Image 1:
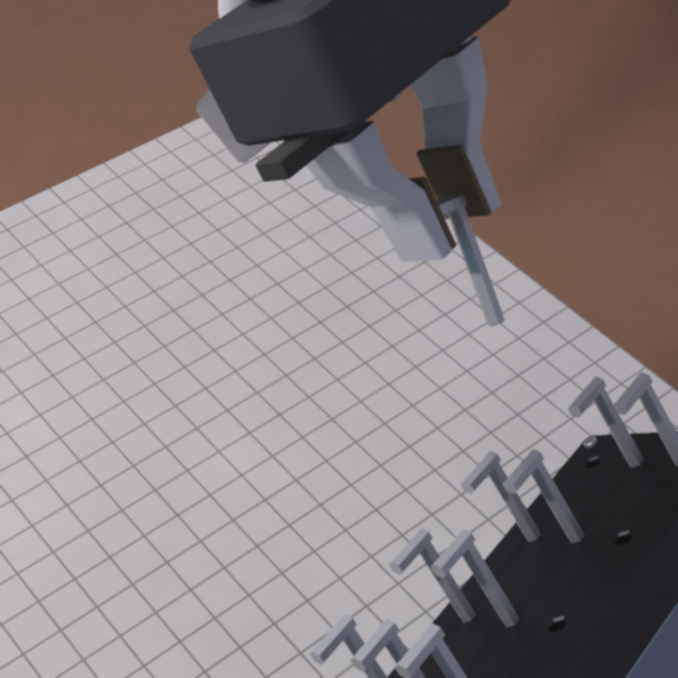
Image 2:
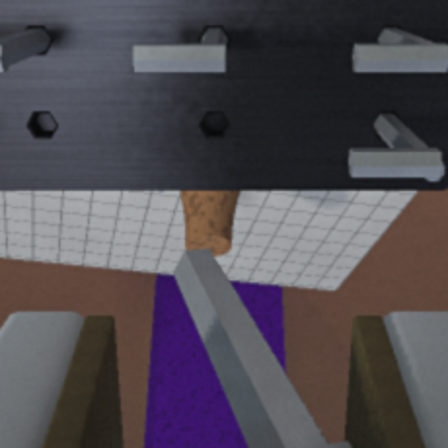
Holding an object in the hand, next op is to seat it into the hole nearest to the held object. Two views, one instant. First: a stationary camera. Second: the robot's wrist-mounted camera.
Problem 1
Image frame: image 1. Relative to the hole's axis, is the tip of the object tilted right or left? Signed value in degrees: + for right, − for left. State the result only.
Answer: -10
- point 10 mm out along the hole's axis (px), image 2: (213, 135)
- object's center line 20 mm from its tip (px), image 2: (240, 352)
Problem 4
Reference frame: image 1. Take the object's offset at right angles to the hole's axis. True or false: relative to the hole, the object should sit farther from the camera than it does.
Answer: False
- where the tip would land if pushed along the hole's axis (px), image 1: (618, 537)
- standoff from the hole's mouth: 84 mm
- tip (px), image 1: (496, 323)
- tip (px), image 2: (196, 268)
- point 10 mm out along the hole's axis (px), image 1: (609, 513)
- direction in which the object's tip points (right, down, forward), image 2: [-0.25, -0.20, 0.95]
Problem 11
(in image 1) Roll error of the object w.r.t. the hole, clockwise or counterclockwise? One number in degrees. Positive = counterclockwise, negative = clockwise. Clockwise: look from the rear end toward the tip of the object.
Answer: 0
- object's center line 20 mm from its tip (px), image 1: (474, 262)
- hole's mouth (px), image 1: (622, 538)
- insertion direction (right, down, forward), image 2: [0.00, -0.23, 0.97]
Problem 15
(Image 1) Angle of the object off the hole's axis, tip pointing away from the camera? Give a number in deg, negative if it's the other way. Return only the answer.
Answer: -11
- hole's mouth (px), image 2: (214, 125)
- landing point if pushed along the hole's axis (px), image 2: (215, 118)
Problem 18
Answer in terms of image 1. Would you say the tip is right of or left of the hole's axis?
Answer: left
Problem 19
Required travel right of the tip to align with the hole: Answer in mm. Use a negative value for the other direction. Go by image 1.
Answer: 1
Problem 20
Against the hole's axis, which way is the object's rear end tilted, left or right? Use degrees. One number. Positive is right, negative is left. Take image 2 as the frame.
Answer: 14
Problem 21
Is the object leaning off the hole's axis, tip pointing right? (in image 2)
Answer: no
